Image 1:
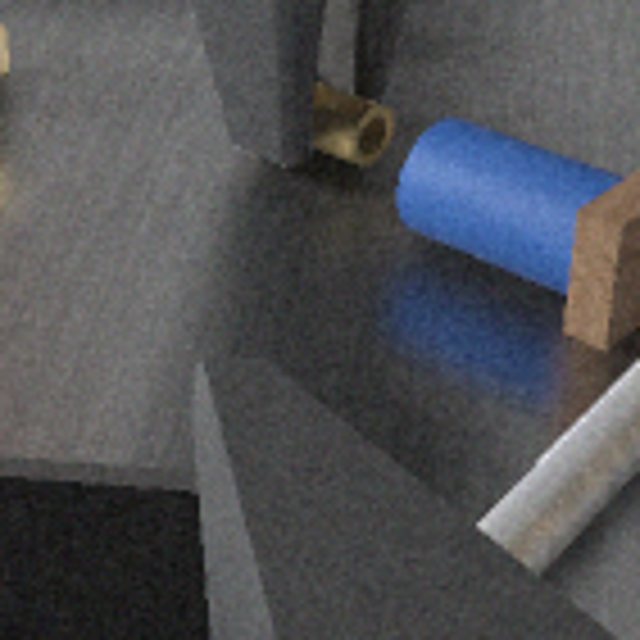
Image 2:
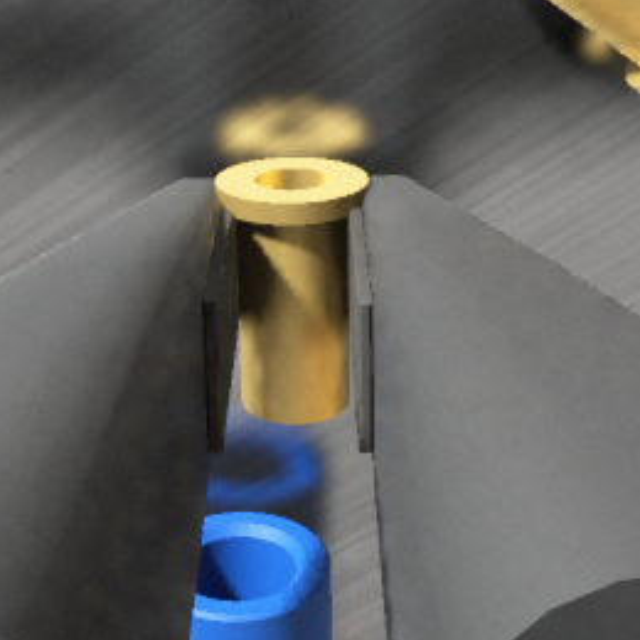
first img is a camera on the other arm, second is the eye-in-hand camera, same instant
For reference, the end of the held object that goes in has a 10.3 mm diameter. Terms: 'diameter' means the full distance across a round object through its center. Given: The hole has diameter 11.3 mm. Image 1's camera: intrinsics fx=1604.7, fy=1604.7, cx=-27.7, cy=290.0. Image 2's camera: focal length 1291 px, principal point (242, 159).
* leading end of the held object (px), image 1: (372, 136)
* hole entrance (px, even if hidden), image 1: (434, 173)
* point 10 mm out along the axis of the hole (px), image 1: (381, 153)
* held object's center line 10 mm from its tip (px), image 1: (325, 117)
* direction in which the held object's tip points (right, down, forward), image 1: [0.62, 0.37, -0.69]
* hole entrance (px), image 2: (238, 560)
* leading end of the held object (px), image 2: (295, 398)
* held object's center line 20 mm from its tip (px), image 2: (291, 200)
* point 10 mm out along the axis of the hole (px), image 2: (235, 469)
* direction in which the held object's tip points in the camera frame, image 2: [0.03, 0.96, 0.28]
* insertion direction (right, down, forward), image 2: [0.03, 0.96, 0.28]
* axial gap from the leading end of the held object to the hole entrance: 17 mm
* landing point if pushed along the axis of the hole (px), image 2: (298, 550)
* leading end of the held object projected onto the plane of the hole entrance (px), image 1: (458, 169)

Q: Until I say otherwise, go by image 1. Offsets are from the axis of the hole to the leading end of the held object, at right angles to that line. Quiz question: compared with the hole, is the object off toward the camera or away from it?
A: Away from it

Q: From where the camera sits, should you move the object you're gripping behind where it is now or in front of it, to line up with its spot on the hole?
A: In front

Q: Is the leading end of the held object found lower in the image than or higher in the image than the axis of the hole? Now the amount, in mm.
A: higher, 2 mm
